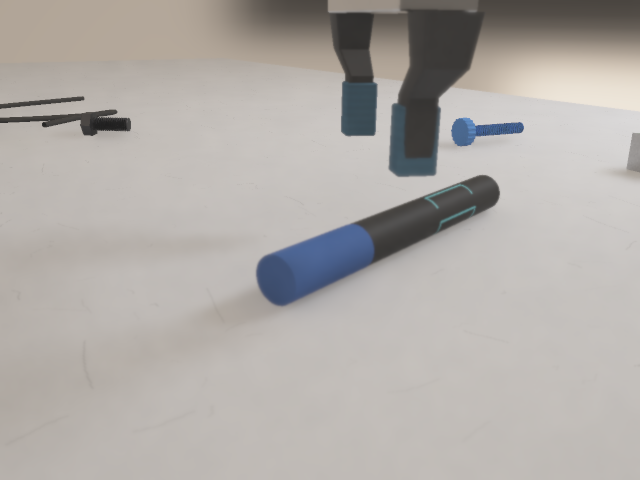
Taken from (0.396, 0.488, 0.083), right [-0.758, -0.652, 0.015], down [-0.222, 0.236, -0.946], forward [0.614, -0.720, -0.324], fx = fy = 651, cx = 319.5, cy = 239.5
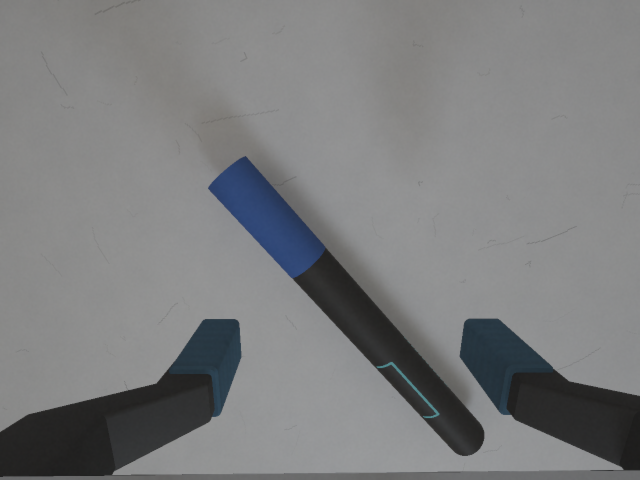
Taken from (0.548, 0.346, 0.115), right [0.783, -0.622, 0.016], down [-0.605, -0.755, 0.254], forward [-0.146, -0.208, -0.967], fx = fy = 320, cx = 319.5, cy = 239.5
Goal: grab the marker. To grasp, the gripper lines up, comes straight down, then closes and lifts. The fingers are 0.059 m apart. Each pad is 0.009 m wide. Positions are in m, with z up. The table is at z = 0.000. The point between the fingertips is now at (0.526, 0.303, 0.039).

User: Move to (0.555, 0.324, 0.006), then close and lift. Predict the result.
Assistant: A finger hits the marker on the way in.

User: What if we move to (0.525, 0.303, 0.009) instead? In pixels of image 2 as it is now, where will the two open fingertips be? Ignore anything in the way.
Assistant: (258, 293) and (422, 293)
